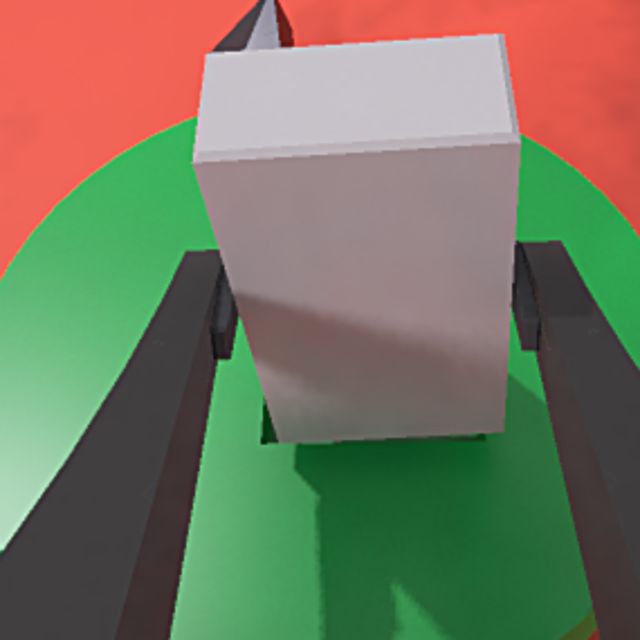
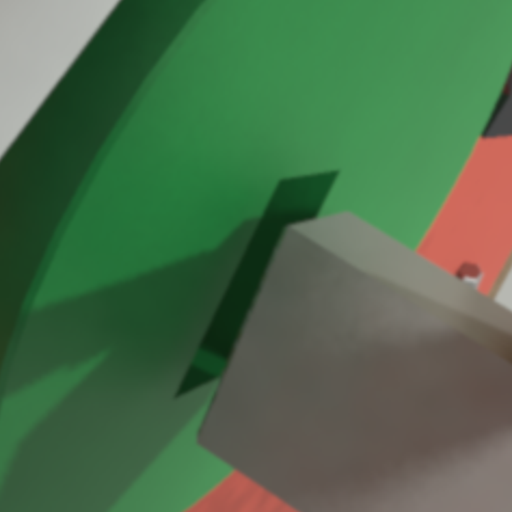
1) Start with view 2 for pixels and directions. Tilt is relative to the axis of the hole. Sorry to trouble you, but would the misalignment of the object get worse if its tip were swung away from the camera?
Yes
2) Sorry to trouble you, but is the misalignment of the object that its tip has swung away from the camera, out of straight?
Yes
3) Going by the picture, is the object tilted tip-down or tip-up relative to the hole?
tip-down
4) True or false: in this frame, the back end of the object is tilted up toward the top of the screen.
True
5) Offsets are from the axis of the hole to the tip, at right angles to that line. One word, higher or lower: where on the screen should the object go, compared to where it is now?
higher
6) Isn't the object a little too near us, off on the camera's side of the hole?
Yes
